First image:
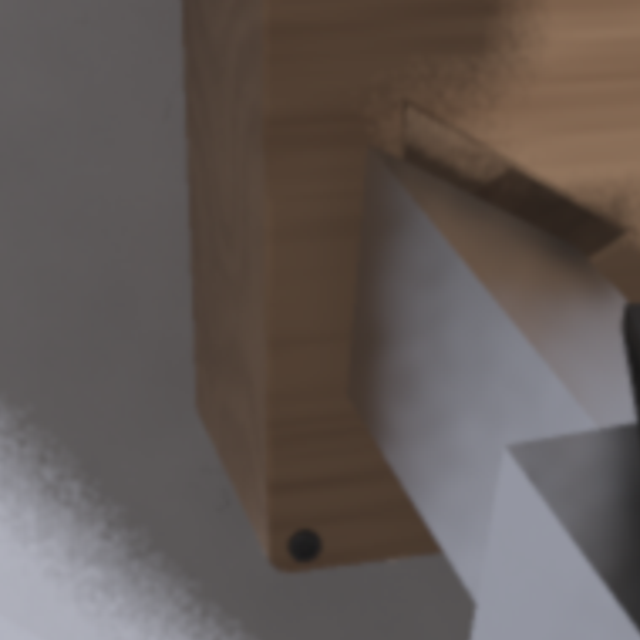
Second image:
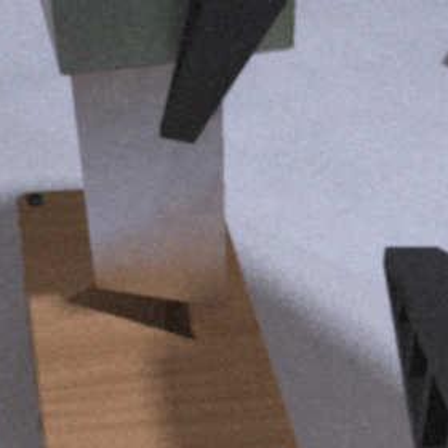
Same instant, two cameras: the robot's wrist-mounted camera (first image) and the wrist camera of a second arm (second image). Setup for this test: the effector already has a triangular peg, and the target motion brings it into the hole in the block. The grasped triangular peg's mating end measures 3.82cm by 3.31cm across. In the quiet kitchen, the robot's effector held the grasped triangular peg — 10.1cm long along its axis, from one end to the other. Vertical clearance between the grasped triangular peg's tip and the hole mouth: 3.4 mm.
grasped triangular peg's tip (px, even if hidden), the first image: (429, 262)
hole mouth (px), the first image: (480, 247)
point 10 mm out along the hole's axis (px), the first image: (507, 271)
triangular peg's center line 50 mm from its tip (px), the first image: (600, 483)
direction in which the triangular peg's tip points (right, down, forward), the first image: [-0.34, -0.65, 0.68]
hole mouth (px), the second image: (142, 292)
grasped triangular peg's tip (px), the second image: (173, 280)
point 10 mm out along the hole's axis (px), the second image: (144, 265)
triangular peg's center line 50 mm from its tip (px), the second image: (163, 109)
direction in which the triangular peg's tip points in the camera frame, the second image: [0.04, 0.75, 0.66]
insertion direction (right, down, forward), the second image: [-0.07, 0.63, 0.77]
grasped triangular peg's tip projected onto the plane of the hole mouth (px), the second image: (172, 289)
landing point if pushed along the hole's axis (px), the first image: (420, 254)
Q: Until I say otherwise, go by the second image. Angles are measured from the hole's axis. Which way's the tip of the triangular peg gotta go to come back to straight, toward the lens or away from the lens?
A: Away
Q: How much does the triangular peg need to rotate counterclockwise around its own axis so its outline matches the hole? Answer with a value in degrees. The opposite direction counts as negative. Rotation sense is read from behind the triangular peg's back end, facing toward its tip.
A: -0.8
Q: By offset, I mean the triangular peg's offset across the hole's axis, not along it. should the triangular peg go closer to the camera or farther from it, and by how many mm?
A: closer to the camera, 2 mm
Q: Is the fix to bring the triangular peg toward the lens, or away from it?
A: Toward the lens, 2 mm.
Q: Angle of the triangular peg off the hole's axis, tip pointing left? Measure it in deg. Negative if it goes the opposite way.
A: -6.5
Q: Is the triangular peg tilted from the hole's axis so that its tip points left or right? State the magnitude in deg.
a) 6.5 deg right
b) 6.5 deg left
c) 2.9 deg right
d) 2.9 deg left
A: a
